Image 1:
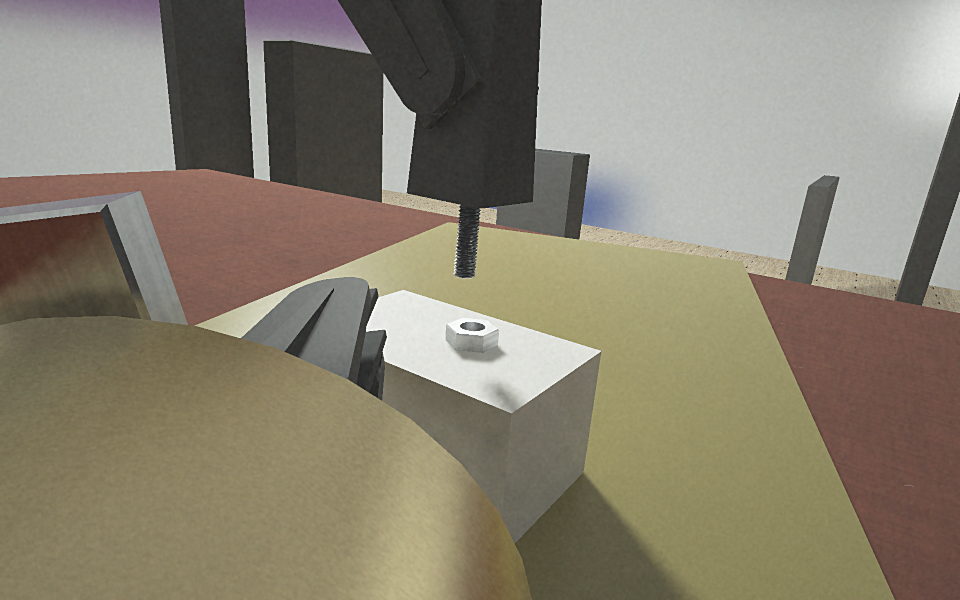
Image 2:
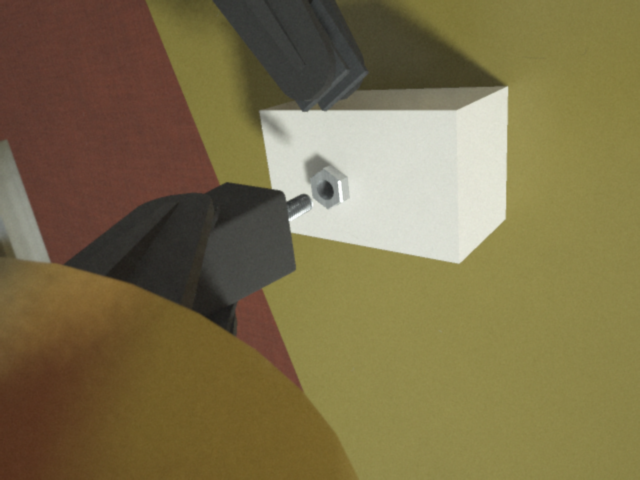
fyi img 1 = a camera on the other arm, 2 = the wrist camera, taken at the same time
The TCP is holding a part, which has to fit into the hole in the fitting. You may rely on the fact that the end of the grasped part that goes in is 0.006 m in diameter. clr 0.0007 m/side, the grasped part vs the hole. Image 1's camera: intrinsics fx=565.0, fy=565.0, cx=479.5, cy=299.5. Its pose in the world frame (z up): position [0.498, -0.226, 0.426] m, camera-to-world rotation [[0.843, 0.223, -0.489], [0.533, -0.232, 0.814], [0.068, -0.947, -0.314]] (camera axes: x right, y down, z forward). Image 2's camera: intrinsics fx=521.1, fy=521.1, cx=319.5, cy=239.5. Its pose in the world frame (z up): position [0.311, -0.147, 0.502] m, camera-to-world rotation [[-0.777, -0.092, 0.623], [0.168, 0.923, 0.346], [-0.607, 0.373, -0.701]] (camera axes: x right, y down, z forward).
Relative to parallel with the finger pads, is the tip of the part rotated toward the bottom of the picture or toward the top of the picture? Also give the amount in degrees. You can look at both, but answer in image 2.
1° up
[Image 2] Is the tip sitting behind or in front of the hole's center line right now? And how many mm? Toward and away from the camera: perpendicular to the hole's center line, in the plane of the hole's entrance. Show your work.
Image 2: tip at [306, 201], hole at [325, 189]
Image 1: tip at [464, 275], hole at [472, 326]
Let g be the gap along the axis, d the offset away from image 2's camera, and s the offset downward in image 2
s ≈ 0.7 mm
In image 2 it looks 7.0 mm out along the axis: 0.67 g + 0.74 d = 7.0
In image 1 it looks 13.6 mm out along the axis: 0.93 g - 0.06 d + 0.35 s = 13.6
Solving: g = 14.1 mm, d = -3.3 mm
Answer: 3.3 mm in front
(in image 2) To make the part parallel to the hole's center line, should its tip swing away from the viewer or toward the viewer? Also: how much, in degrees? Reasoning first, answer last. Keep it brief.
If it were straight, the part would be seen about 45° from end-on
It's seen about 46° from end-on
Its tail end leans 46 - 45 = 1° away from the viewer, so its tip points toward the viewer
Answer: 1° away
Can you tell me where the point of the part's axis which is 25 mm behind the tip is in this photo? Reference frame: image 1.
[472, 183]
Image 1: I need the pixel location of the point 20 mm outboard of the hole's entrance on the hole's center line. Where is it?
[477, 256]
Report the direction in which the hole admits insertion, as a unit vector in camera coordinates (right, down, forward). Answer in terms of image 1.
[-0.07, 0.95, 0.31]
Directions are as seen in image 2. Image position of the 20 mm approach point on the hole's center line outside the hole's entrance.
[286, 209]
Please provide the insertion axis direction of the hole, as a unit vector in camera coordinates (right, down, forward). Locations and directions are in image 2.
[0.61, -0.37, 0.70]
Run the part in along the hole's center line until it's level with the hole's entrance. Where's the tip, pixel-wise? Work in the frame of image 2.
[332, 188]
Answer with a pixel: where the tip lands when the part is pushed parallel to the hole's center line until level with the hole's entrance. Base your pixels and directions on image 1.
[461, 324]
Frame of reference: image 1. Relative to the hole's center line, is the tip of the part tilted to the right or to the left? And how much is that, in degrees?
1° left
